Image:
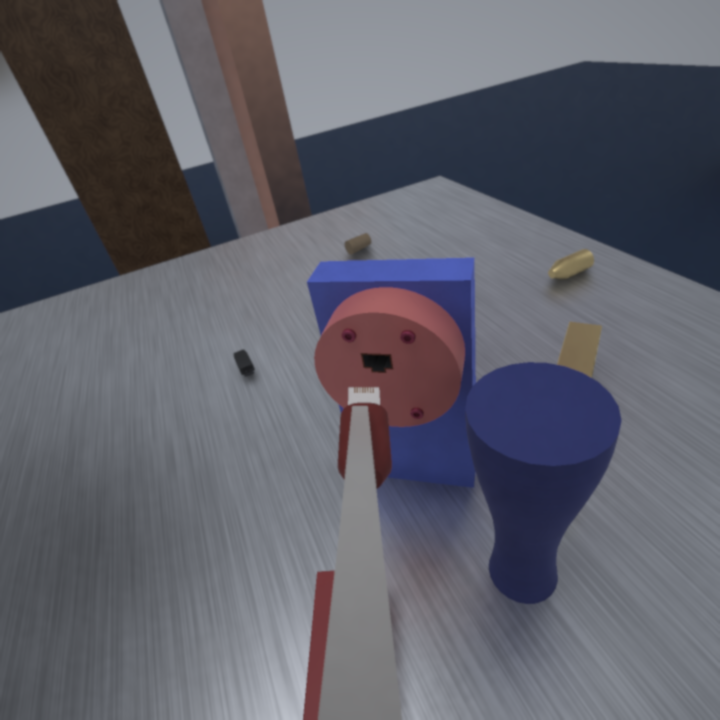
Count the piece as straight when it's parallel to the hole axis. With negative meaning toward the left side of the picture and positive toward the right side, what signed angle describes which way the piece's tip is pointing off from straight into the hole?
-12°
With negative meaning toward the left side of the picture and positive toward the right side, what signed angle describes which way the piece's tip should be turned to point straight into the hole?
+12°
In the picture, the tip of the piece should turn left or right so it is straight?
right
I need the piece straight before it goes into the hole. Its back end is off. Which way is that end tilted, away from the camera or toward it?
Toward the camera.
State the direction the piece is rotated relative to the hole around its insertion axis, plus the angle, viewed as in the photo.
clockwise, 8°
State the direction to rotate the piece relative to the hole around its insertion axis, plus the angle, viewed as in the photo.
counterclockwise, 8°
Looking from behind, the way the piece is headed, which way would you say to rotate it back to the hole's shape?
Counterclockwise.
